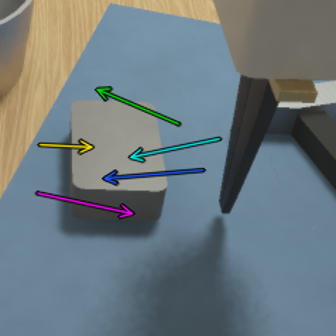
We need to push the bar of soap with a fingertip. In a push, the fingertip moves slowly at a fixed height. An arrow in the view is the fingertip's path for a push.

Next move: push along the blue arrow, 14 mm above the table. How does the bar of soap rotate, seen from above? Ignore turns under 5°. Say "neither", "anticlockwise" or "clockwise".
clockwise
